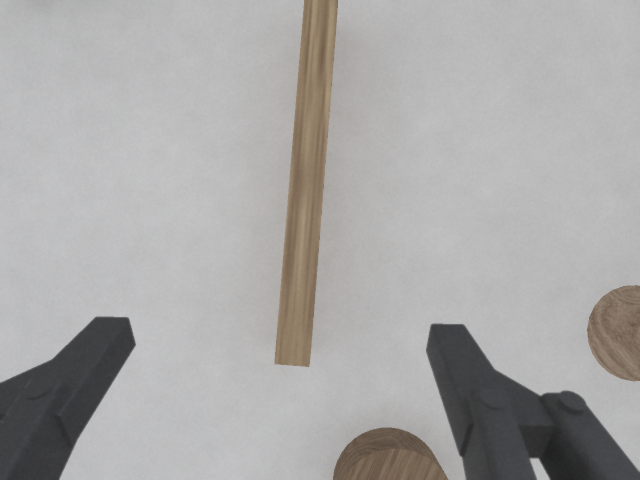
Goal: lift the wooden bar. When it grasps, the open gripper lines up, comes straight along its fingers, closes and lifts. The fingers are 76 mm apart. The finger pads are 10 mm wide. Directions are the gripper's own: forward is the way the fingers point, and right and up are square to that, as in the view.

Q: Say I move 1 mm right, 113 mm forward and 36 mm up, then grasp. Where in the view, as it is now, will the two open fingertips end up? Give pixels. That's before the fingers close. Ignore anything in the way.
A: (223, 112) and (384, 115)

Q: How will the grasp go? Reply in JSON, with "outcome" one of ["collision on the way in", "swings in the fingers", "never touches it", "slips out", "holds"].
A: {"outcome": "never touches it"}
